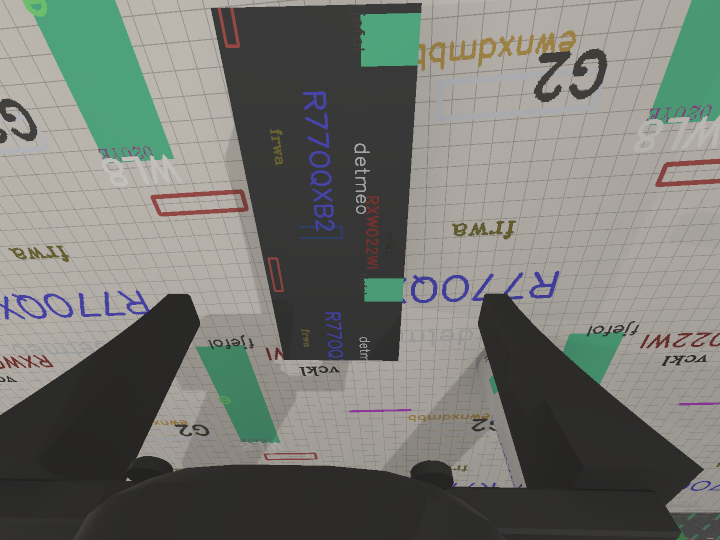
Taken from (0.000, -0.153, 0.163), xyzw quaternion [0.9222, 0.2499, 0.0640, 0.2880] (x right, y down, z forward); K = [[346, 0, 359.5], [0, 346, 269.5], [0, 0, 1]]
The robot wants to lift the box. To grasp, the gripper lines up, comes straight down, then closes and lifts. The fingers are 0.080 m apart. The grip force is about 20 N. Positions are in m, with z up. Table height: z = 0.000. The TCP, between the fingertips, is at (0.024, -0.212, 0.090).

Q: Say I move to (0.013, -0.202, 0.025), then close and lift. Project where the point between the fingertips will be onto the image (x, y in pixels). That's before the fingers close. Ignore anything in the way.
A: (336, 179)

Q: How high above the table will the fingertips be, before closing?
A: 0.025 m

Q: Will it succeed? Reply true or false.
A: true

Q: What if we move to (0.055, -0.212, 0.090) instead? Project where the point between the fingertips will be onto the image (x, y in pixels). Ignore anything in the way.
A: (426, 348)

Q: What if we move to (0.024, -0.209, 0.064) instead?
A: (346, 252)

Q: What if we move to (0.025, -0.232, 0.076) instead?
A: (314, 320)

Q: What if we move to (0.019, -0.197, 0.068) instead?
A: (350, 222)

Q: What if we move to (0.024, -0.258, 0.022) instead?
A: (305, 280)

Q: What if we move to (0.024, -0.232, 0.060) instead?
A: (317, 291)

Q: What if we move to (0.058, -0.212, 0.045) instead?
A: (417, 269)

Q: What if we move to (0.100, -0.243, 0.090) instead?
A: (474, 440)
